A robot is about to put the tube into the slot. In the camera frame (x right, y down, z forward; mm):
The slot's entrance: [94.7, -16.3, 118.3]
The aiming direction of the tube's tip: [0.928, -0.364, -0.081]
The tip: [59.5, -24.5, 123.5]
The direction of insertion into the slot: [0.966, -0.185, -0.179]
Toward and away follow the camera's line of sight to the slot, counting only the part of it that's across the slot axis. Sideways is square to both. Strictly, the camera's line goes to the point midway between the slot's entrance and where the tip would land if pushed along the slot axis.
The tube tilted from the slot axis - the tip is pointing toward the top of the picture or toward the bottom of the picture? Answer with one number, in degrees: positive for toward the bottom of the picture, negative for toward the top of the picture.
-10.2
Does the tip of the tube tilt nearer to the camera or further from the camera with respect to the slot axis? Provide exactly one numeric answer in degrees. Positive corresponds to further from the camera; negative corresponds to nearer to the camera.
+6.0
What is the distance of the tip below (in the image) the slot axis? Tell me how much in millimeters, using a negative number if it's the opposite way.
-14.7
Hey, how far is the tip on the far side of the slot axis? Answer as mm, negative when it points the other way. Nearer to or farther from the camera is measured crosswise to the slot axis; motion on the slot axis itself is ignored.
-0.2
